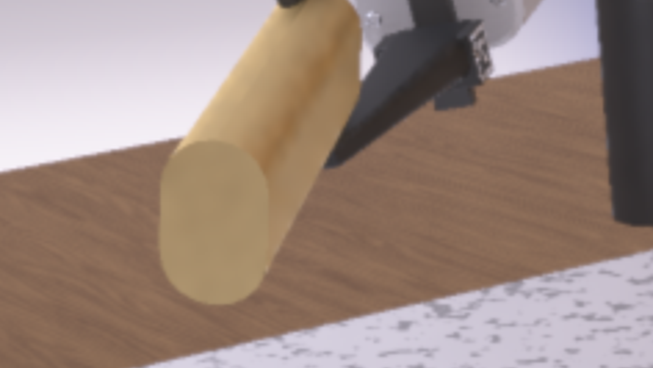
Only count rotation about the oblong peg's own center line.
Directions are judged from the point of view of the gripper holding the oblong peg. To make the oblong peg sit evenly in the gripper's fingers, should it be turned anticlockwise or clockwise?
Clockwise
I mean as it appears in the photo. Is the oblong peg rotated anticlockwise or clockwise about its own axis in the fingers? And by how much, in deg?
Clockwise, 16°
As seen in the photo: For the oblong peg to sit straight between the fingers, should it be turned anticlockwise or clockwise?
Anticlockwise
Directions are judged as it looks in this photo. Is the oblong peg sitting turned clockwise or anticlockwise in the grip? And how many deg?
Clockwise, 16°
